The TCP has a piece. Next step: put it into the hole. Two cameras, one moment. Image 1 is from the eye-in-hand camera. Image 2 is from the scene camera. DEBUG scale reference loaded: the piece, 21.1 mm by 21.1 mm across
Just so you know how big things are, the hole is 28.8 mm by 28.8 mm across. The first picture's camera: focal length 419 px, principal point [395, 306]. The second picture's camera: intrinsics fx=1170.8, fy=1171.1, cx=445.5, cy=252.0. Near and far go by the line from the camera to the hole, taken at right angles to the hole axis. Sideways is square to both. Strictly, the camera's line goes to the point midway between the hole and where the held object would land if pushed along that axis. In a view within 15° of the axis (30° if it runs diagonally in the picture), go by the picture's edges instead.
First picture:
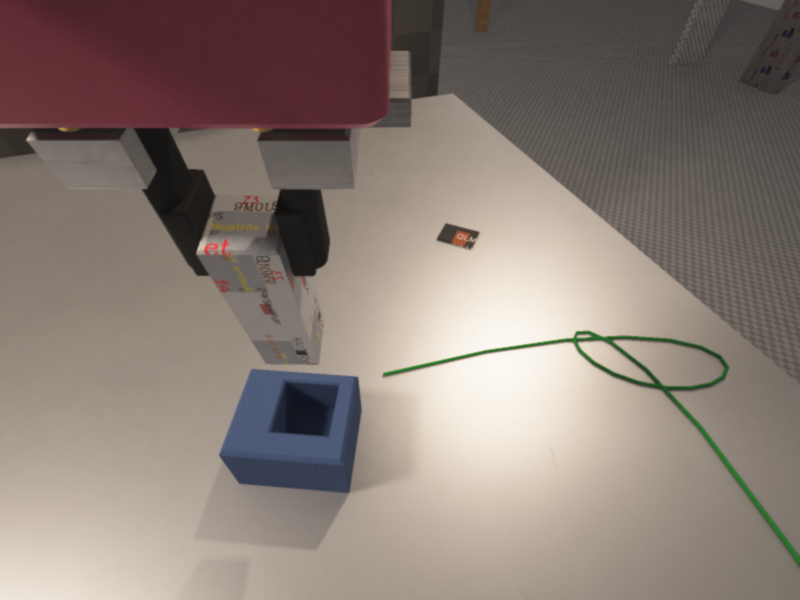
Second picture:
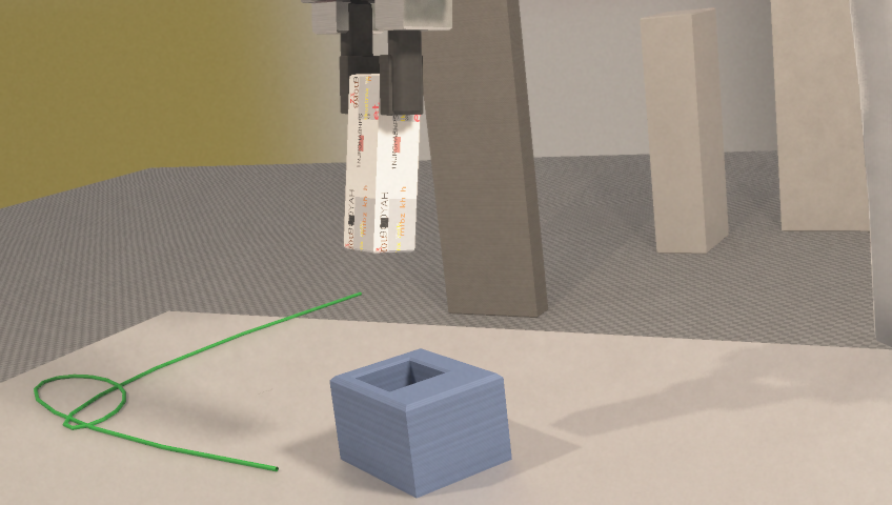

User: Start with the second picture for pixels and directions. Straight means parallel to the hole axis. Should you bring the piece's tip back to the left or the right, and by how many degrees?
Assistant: The right, 9.3°

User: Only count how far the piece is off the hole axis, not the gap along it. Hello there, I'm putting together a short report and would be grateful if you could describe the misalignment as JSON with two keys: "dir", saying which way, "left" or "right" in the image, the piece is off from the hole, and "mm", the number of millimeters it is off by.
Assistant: {"dir": "left", "mm": 2.3}

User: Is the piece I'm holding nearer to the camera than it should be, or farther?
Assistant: It's farther than it should be.

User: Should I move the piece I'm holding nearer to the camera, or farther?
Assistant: I should move it nearer.

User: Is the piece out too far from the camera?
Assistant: Yes

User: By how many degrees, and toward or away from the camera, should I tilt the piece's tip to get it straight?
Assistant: 7.2 degrees, away from the camera.
